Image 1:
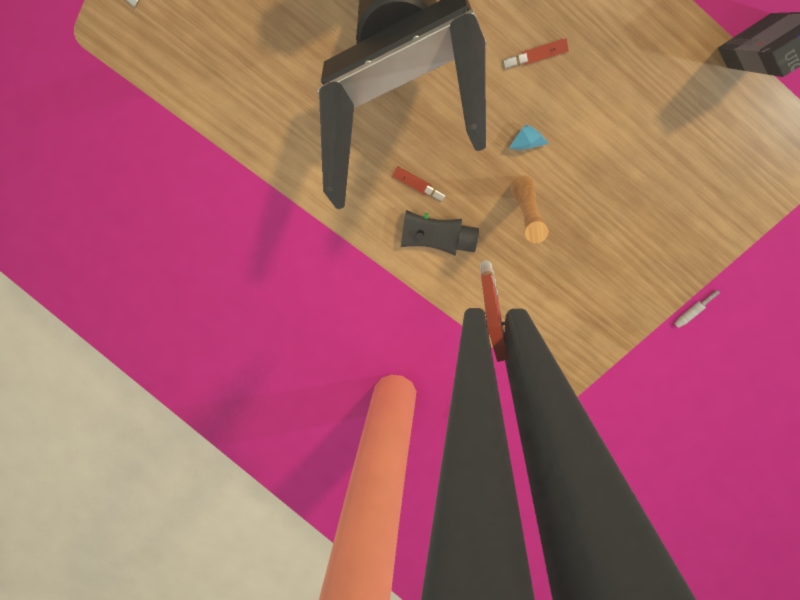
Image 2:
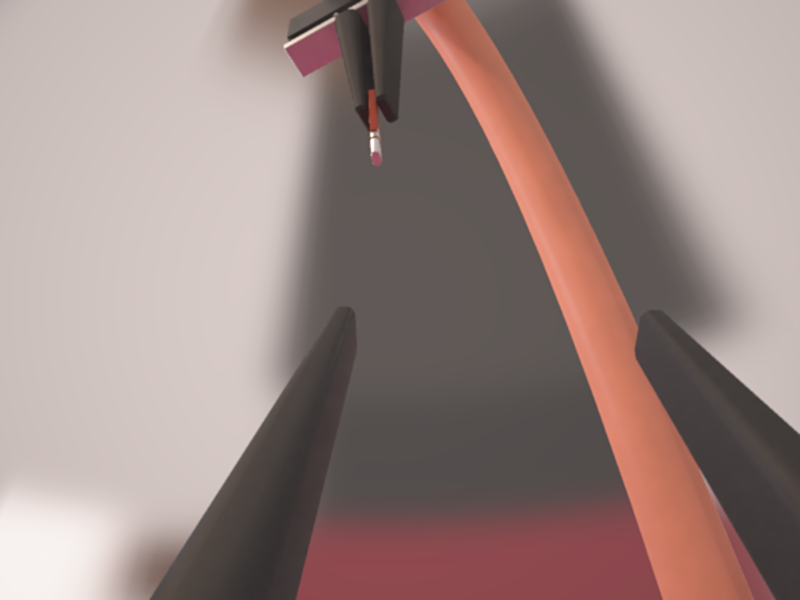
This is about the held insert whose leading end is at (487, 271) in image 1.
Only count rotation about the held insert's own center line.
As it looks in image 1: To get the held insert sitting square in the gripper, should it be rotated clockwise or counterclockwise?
Clockwise

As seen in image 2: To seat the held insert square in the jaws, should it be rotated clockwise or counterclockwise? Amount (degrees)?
Counterclockwise, 16.8°

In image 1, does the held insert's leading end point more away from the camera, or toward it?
Away
